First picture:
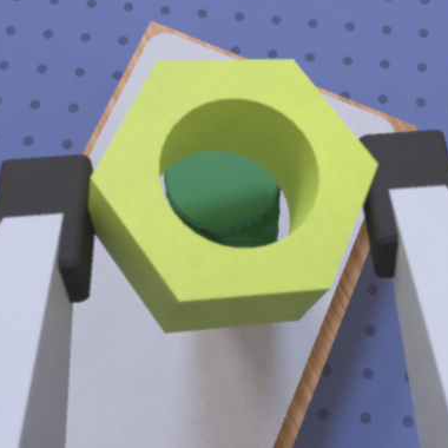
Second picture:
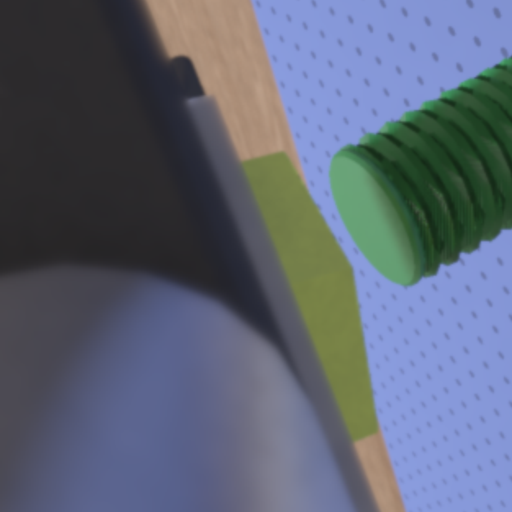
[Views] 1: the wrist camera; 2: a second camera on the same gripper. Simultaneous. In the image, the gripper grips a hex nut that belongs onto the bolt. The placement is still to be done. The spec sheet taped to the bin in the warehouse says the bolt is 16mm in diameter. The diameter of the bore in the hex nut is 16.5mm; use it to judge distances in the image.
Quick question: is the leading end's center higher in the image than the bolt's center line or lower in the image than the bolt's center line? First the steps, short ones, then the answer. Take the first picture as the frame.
Leading end at [219, 216], bolt at [222, 172]
Gap along the axis ≈ 11.8 mm
Pushed straight on, it lands at [224, 236]
Its miss has a component of 64.8 px toward the bottom of the picture
Scale that way ≈ 7.58 px/mm
Offset = 64.8 / 7.58 = 8.5 mm
=> Lower

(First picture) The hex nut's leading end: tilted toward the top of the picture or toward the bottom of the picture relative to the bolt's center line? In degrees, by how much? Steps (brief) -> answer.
Leading end at [219, 216]
10 mm back along its center line: [234, 183]
If it were straight, that would be at [215, 195]
The difference has a component of 12.4 px toward the top of the picture
At about 9.32 px/mm, that's 12.4 / 9.32 = 1.3 mm
Its tail end leans asin(1.3 / 10) = 7° that way, so its leading end points toward the bottom of the picture
=> 7° down

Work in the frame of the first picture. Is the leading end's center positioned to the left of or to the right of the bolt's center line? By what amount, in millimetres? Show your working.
Leading end at [219, 216], bolt at [222, 172]
Gap along the axis ≈ 11.8 mm
Pushed straight on, it lands at [224, 236]
Its miss has a component of 3.4 px to the right
Scale that way ≈ 7.78 px/mm
Offset = 3.4 / 7.78 = 0.4 mm
=> 0.4 mm right

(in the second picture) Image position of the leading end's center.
[313, 305]

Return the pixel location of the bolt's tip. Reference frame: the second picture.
[370, 221]

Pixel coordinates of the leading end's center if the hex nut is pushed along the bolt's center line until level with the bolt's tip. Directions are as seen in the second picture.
[416, 244]

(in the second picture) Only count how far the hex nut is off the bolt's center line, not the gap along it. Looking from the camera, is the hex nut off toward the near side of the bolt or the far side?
Near side

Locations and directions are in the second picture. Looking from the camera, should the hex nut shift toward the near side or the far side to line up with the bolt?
Far side
